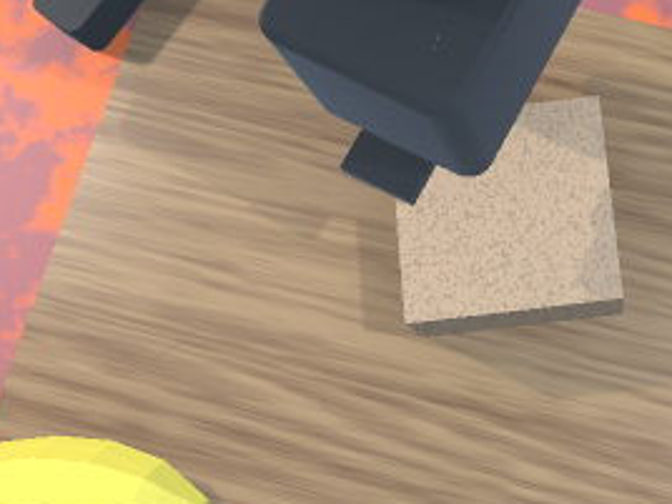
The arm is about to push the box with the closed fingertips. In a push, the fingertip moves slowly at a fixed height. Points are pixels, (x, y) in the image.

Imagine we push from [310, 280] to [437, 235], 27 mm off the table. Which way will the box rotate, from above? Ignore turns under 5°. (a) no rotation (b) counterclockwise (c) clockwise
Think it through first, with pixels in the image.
In the image, it goes mostly right.
The center of mass is at [509, 219]. Projected to the push's height, it's at [505, 210].
The push's line passes through the center of mass.
Pushing right, through the center of mass, slides it with almost no turn.
Answer: a
